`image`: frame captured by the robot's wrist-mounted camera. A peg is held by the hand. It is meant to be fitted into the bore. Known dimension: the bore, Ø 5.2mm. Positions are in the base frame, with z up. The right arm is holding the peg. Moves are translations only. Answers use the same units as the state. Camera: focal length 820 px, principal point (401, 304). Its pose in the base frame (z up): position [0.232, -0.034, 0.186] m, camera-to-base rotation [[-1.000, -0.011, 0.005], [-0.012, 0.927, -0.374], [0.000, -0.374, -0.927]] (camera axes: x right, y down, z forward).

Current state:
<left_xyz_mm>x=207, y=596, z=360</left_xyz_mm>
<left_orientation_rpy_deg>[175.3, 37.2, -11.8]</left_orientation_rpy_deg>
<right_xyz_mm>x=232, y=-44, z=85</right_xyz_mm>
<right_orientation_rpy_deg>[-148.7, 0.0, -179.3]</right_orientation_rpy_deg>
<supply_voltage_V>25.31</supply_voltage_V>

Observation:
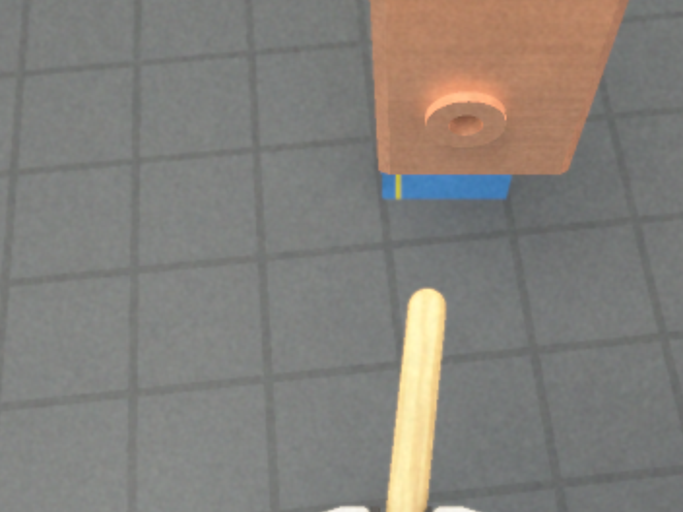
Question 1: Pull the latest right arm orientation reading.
[-148.7, 0.0, -179.3]

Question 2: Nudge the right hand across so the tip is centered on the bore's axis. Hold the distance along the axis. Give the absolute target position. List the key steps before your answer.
Now at x=232, y=-44, z=85
Move by x=-6, y=0, z=-9
x: 232 - 6 = 226
y: -44 + 0 = -44
z: 85 - 9 = 76
Answer: x=226, y=-44, z=76

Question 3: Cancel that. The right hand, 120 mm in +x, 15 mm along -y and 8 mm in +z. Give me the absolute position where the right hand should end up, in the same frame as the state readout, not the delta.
x=352, y=-59, z=93
